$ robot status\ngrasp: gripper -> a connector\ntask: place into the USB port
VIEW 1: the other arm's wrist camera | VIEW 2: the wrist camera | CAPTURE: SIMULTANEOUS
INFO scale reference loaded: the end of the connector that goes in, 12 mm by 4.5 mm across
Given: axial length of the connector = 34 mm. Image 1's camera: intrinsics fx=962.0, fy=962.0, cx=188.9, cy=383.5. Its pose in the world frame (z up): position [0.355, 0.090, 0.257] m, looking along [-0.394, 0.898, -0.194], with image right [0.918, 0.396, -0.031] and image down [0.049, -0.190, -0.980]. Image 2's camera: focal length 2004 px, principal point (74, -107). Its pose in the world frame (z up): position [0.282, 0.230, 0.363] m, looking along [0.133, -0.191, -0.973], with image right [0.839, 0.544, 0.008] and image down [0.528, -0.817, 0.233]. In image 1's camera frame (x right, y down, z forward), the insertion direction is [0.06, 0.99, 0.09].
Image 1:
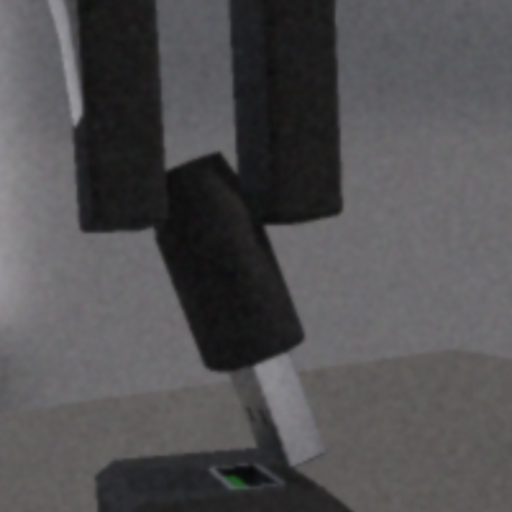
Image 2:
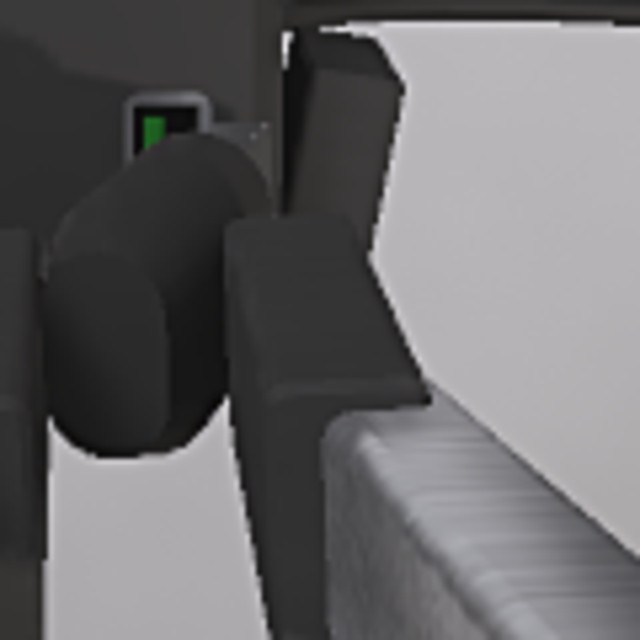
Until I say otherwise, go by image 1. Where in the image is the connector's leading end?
(292, 454)
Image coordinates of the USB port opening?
(245, 476)
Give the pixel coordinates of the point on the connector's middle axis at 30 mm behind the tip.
(196, 202)
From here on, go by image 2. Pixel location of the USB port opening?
(167, 185)
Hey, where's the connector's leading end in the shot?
(243, 204)
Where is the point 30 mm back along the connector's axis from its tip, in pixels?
(123, 335)
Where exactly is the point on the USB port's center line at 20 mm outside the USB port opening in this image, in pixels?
(181, 272)
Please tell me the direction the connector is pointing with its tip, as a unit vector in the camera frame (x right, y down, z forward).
[0.31, -0.10, 0.94]
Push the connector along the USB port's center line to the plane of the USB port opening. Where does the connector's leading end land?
(240, 196)
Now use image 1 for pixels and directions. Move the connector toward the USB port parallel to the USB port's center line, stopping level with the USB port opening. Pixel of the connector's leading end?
(293, 473)
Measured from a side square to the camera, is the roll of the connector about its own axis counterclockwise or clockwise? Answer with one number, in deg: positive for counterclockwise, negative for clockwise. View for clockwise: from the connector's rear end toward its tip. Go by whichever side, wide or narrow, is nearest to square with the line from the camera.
14.1
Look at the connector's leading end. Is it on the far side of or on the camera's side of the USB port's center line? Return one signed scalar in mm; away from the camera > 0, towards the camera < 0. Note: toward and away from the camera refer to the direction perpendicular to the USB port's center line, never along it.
0.4
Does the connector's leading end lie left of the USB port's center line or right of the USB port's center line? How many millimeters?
right, 5.4 mm
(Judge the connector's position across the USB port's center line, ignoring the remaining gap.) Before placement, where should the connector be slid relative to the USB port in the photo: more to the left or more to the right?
It should be slid more to the left.
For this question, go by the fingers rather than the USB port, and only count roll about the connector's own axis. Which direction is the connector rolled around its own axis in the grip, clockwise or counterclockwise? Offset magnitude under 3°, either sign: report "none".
none
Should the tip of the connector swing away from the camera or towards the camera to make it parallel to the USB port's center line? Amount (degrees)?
towards, 3.2°
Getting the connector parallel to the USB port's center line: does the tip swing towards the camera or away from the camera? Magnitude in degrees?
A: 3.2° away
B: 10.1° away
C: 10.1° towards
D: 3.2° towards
D
